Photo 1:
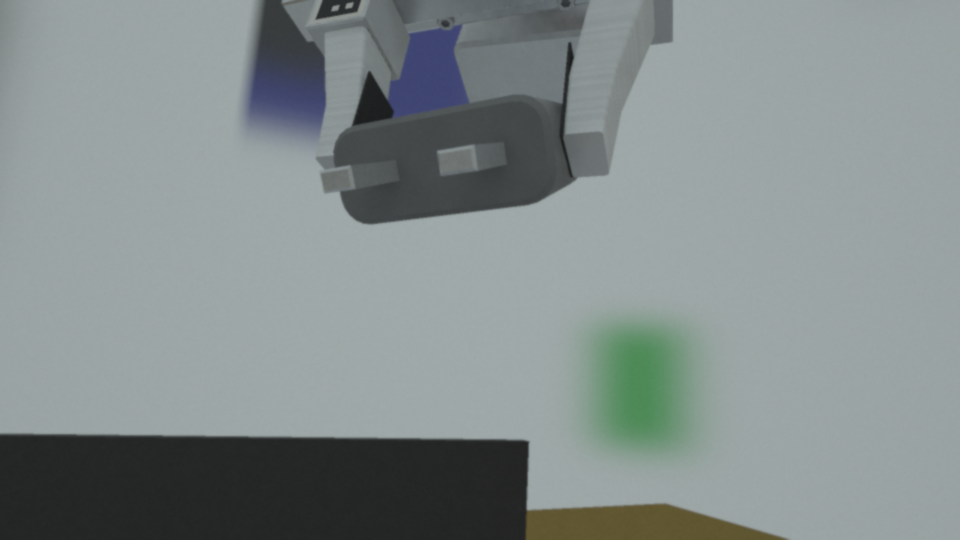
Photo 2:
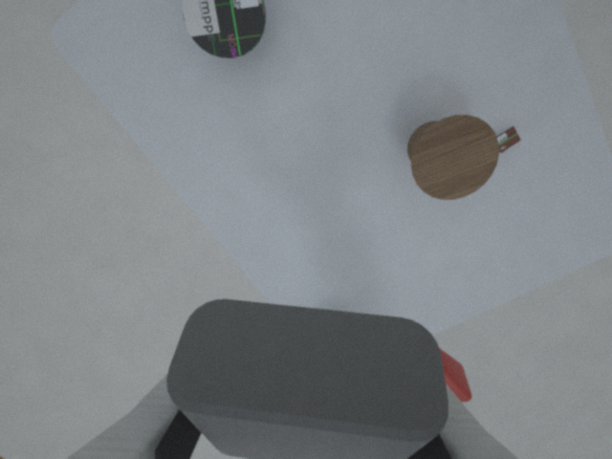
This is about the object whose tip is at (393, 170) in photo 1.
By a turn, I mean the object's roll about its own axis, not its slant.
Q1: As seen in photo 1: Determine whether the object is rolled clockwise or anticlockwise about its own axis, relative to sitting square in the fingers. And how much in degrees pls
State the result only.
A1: anticlockwise, 4 deg
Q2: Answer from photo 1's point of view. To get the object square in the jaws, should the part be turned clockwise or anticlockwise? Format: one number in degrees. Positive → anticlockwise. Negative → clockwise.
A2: -4
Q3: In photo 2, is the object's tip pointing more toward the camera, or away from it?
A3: away
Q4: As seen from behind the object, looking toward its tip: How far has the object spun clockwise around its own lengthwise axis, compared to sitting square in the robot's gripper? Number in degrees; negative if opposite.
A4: 4
